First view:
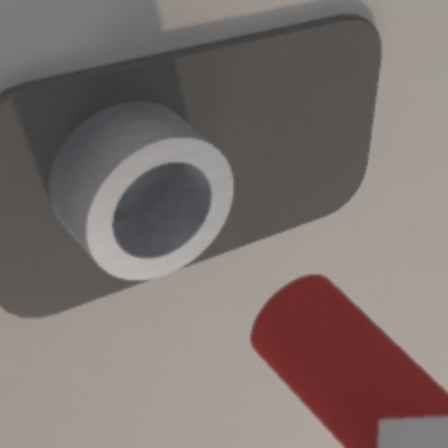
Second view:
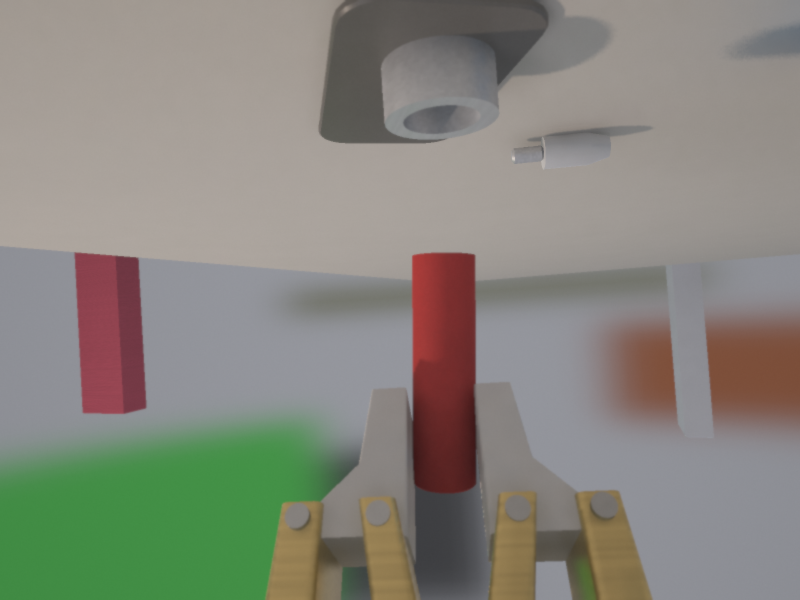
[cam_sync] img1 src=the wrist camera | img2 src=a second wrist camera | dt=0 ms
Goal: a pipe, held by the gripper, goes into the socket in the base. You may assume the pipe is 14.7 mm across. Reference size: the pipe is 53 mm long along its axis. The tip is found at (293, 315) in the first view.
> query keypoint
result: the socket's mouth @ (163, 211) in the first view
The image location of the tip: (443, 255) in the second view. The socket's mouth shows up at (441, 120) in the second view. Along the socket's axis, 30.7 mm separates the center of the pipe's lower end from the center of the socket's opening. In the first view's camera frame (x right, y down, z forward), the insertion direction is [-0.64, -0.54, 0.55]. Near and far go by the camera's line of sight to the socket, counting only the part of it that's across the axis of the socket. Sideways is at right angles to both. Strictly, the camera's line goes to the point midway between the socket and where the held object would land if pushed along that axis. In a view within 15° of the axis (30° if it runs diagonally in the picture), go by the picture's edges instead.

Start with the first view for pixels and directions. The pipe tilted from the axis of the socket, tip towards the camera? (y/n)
Yes

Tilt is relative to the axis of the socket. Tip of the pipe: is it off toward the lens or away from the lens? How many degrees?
Toward the lens, 3.4°

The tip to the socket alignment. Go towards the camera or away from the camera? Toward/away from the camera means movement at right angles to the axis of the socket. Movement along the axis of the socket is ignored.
Towards

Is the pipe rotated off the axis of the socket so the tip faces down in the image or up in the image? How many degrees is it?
Up, 1.4°
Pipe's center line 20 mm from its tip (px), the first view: (381, 406)
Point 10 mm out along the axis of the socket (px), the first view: (197, 244)
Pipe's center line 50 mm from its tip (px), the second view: (444, 471)
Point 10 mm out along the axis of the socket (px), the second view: (444, 163)
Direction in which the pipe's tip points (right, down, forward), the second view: [0.00, -1.00, 0.02]
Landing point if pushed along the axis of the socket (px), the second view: (434, 125)
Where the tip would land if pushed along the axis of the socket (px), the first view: (181, 209)
